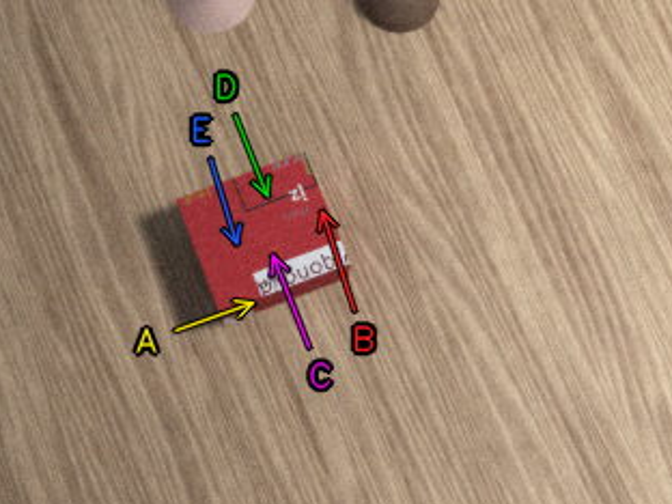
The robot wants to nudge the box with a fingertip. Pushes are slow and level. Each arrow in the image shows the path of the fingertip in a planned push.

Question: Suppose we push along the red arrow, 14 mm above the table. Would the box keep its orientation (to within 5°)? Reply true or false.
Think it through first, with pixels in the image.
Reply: The push goes from (354, 311) to (322, 211).
In the image, it goes mostly up.
The center of mass is at (264, 239).
The push's line passes right of the center of mass.
Pushing up, right of the center of mass, turns it counterclockwise.
Answer: false
